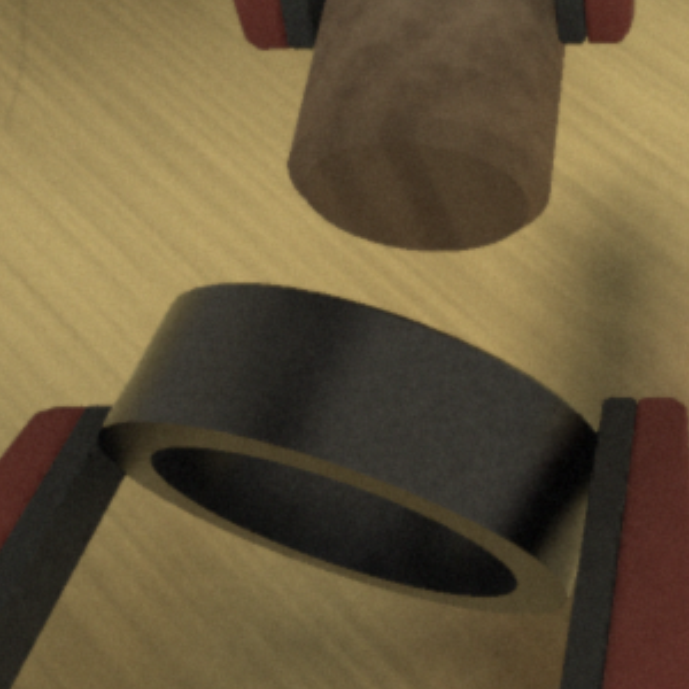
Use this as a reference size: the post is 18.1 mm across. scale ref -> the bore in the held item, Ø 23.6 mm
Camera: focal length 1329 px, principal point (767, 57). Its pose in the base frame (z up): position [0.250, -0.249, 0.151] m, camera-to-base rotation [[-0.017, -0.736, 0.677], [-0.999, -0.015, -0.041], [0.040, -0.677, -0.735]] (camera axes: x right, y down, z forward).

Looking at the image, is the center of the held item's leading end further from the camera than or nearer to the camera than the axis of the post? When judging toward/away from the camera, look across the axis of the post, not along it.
further
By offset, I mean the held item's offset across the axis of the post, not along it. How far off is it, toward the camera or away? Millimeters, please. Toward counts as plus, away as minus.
-2.5 mm
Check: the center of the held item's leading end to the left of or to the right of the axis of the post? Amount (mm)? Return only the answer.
0.5 mm right
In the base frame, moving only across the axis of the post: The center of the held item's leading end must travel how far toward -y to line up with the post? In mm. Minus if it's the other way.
0.1
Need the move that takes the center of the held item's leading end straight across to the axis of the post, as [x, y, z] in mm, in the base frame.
[-0.3, -0.1, 2.5]
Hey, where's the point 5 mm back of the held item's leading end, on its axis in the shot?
(362, 468)
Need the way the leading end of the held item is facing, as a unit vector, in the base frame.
[0.96, -0.26, 0.12]
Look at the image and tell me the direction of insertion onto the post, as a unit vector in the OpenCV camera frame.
[-0.01, -0.81, 0.58]
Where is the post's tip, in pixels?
(418, 200)
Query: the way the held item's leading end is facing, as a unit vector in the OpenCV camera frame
[0.25, -0.78, 0.57]
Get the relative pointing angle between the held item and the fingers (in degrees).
27.1
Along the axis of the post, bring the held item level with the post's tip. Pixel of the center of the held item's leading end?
(423, 218)
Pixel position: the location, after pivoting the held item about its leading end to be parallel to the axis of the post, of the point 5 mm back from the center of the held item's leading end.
(381, 470)
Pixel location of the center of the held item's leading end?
(394, 395)
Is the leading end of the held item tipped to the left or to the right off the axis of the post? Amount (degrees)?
14.1° right
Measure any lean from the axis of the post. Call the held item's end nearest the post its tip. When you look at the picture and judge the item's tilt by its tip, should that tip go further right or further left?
The tip should go further left.
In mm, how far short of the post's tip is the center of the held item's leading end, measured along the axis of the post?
13.1 mm
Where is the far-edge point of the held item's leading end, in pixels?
(386, 455)
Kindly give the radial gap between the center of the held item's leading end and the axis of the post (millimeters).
2.6
